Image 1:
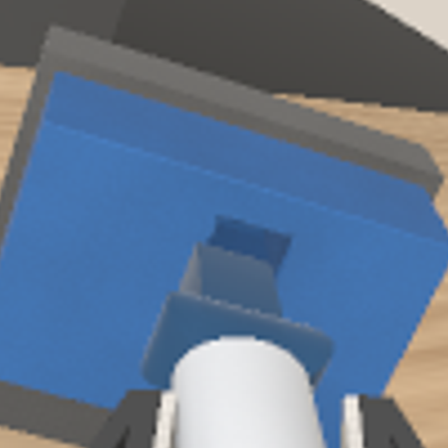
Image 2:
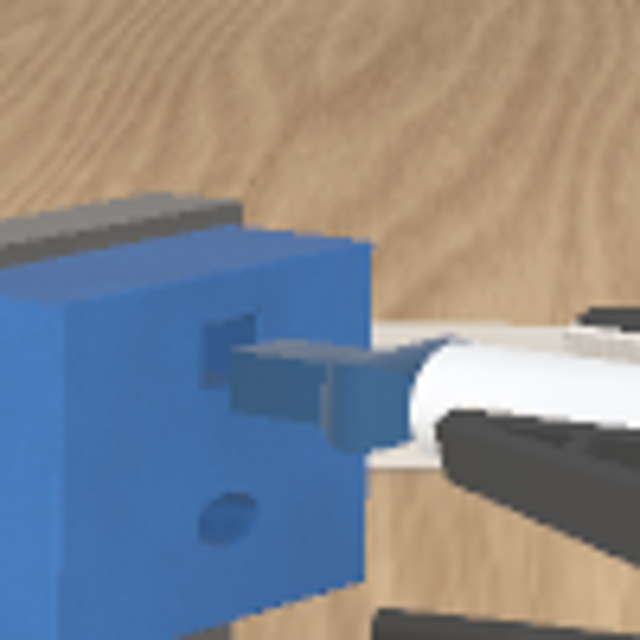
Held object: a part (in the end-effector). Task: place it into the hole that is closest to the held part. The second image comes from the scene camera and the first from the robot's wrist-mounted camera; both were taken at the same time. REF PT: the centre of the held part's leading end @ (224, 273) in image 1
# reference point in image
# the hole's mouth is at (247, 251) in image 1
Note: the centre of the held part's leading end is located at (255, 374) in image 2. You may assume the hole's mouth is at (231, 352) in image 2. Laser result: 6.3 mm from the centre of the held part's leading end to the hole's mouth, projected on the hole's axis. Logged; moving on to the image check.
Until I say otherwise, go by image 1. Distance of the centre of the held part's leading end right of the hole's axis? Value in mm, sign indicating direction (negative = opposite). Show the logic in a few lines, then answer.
Tip at (224, 273), hole at (247, 251)
Gap along the axis ≈ 6.3 mm
Pushed straight in, it lands at (221, 252)
Its miss has a component of 26.1 px left
Scale that way ≈ 6.6 px/mm
Offset = 26.1 / 6.6 = 4.0 mm
=> -4.0

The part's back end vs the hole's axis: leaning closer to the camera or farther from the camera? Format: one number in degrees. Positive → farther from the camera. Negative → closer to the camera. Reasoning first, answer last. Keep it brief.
If it were straight, the part would be seen about 30° from end-on
It's seen about 30° from end-on
Its back end leans 30 - 30 = 0°
=> 0

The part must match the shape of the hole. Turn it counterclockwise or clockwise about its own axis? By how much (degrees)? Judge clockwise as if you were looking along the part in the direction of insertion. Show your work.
Across its tip, its midline runs from (189, 263) to (259, 283)
Matched to the hole, that would run from (189, 263) to (259, 283)
So it's rolled about 0°
=> 0°

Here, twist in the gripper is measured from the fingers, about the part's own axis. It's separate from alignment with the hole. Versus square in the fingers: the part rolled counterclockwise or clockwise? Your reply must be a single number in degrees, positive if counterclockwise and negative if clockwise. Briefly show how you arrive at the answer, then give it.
Across its tip, its midline runs from (189, 263) to (259, 283)
Square in the fingers, that would run from (187, 274) to (261, 272)
So it's rolled about 20° clockwise
=> -20

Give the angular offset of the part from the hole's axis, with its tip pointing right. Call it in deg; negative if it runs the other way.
0
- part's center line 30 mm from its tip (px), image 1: (242, 393)
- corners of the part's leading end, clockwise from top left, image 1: (197, 242), (268, 262), (250, 303), (181, 284)
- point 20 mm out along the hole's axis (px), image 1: (261, 320)
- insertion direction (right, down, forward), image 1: [-0.07, -0.45, 0.89]
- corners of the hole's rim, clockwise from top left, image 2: (203, 327), (258, 315), (257, 377), (202, 390)
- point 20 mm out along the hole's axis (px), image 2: (364, 370)
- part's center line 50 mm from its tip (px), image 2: (606, 422)
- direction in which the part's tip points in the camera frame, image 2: [-0.76, -0.16, 0.63]
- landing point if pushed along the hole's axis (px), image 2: (213, 368)

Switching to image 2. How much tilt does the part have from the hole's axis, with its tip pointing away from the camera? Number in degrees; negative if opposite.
0

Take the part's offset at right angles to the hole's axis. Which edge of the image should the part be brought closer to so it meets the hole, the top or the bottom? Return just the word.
top
